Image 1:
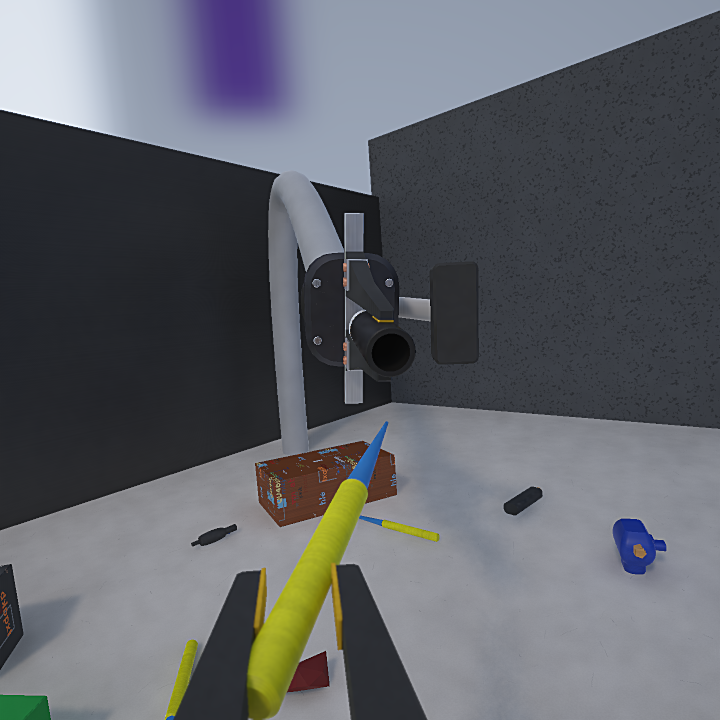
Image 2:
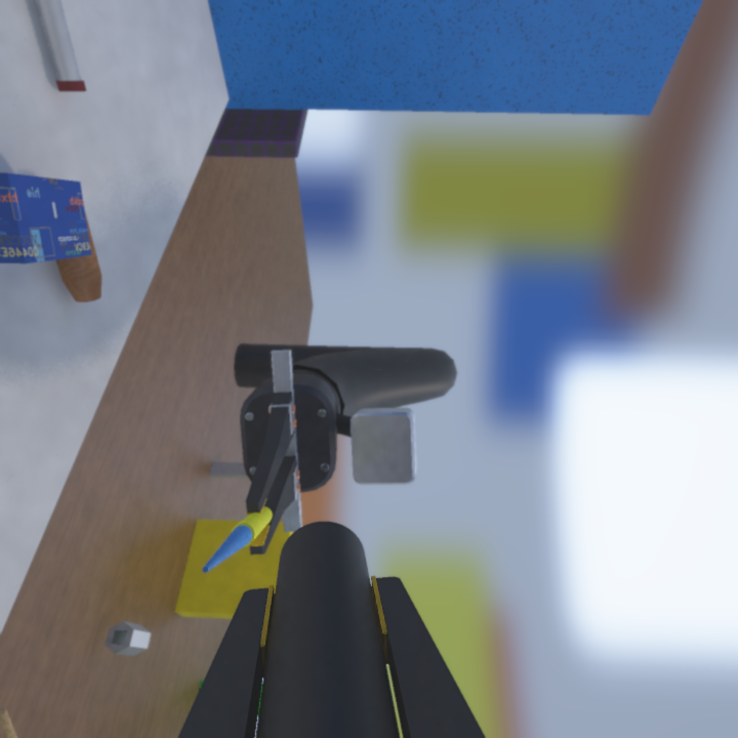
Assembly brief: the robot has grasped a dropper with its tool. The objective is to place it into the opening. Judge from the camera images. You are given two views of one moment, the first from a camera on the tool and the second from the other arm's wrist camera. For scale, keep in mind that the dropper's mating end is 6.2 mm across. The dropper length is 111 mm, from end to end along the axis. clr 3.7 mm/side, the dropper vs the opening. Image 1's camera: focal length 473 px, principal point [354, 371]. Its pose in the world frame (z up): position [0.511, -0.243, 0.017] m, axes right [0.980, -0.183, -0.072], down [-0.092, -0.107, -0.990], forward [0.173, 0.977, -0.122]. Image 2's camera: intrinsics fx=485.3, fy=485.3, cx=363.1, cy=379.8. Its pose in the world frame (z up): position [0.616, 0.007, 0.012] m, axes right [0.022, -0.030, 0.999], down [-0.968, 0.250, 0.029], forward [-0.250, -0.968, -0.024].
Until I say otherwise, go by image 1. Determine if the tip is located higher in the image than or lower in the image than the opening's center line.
lower
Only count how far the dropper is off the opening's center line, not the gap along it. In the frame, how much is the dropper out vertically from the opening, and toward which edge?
24.9 mm, toward the bottom edge
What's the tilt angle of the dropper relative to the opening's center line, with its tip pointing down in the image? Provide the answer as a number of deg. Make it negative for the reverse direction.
-1
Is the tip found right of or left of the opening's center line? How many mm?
1.6 mm left
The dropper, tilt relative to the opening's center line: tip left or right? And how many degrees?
20 degrees right
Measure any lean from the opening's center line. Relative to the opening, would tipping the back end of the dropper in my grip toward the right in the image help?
Yes
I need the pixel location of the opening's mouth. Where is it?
[390, 352]
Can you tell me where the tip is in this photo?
[386, 422]
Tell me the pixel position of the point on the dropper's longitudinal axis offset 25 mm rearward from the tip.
[373, 451]
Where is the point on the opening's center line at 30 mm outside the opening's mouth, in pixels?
[410, 373]
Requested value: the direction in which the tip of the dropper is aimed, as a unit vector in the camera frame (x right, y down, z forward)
[0.23, -0.24, 0.94]
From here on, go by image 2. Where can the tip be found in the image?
[205, 569]
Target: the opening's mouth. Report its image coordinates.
[322, 559]
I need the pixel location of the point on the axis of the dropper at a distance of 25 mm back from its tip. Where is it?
[227, 549]
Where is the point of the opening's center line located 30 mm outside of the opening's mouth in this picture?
[321, 500]
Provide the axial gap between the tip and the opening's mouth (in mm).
2.8
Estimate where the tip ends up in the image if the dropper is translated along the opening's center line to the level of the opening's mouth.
[202, 577]
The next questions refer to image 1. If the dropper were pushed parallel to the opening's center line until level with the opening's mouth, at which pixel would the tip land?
[385, 420]
